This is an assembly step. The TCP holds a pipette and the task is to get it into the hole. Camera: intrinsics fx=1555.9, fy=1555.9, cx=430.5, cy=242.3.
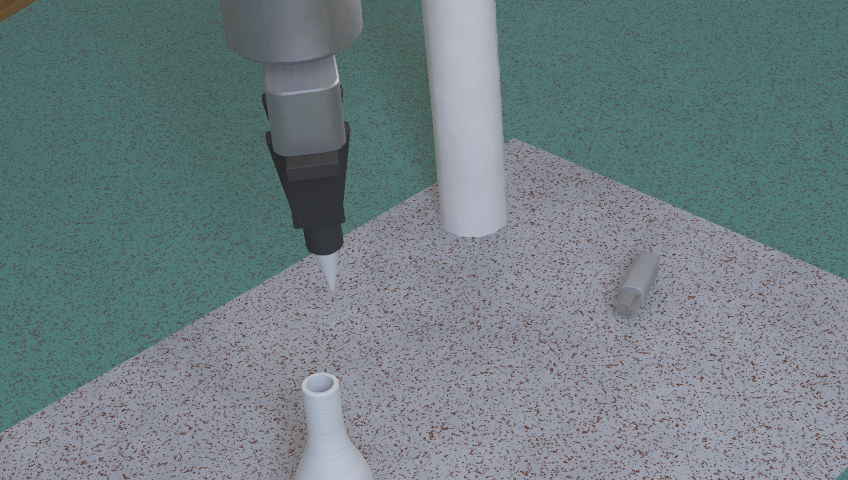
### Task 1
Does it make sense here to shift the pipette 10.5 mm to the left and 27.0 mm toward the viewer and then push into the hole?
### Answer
Not yet. Tilt the pipette's rear end 4° away from the viewer, pivoting on its lower end. Then make that move, and push it straight in.
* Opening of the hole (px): (319, 383)
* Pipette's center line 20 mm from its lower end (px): (326, 252)
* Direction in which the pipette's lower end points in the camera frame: [0.09, 0.79, 0.61]
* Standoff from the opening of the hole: 28.6 mm
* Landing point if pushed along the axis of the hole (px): (339, 342)
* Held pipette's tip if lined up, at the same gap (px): (312, 329)
